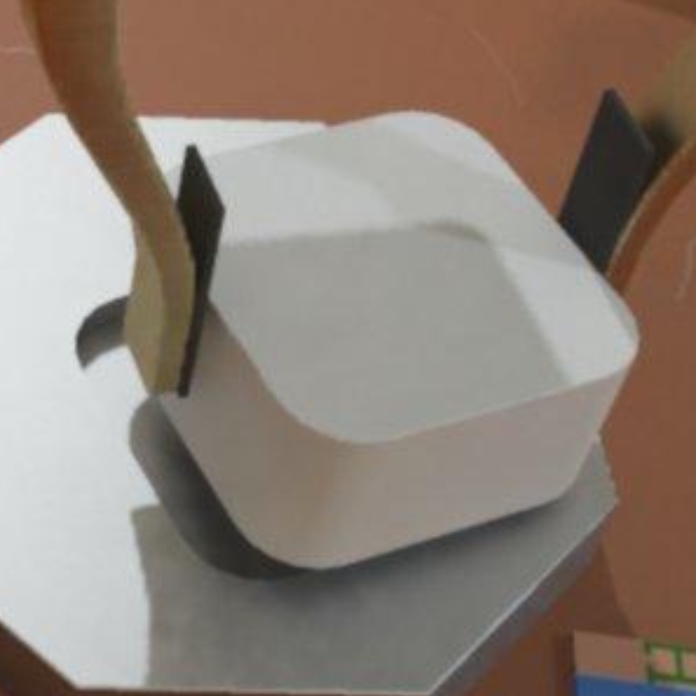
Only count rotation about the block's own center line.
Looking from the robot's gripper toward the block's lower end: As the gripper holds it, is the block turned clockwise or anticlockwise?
anticlockwise
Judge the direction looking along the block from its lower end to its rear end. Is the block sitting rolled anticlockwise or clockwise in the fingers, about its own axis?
clockwise
